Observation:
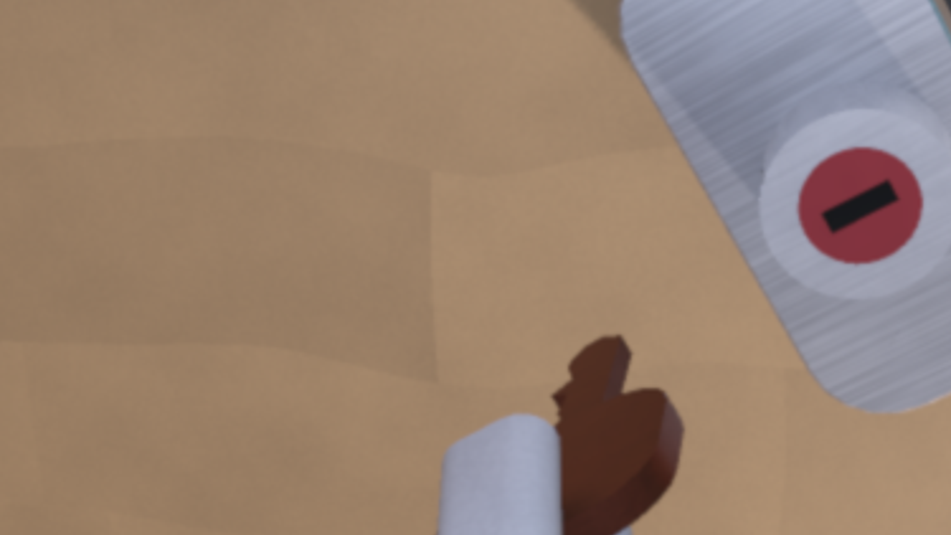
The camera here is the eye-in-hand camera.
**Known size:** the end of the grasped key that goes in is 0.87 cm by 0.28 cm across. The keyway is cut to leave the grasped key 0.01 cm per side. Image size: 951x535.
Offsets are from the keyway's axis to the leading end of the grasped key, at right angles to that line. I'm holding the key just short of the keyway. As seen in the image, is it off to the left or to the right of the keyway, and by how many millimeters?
To the left, 29.1 mm
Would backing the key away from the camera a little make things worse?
Yes
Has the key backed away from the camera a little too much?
Yes
